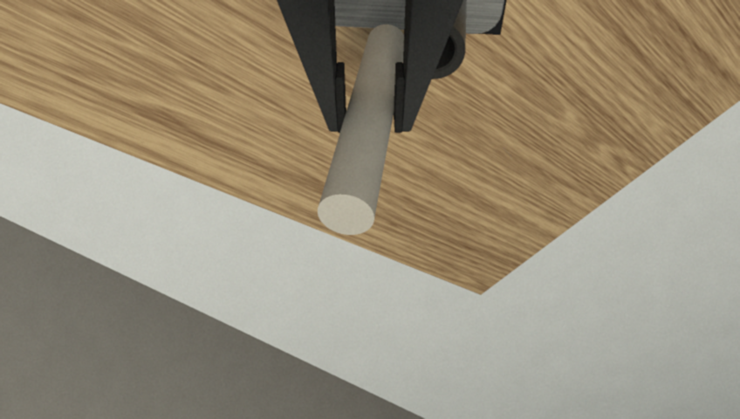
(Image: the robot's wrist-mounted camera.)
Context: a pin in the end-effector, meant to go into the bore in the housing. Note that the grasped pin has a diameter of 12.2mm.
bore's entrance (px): [433, 51]
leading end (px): [386, 42]
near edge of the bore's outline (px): [437, 30]
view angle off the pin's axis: 28°
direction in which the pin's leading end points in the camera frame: [0.14, -0.70, 0.70]
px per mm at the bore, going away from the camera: 2.9
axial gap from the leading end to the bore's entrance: 2 mm
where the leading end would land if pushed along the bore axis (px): [387, 40]
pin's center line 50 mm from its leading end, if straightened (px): [363, 140]
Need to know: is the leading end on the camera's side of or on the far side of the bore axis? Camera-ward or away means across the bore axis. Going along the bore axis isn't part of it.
camera's side
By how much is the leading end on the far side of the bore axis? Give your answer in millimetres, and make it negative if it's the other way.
-1
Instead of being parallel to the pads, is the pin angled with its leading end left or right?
right
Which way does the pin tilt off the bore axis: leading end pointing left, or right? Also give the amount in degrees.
0°
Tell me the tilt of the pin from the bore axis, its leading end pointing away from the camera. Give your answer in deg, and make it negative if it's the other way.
0
